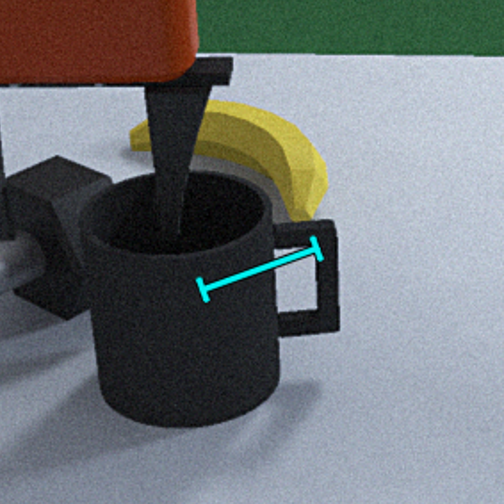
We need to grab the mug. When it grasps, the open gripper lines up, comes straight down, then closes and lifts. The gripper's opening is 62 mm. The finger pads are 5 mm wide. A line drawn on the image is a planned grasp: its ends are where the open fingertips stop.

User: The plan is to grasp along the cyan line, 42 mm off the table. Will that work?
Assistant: Yes
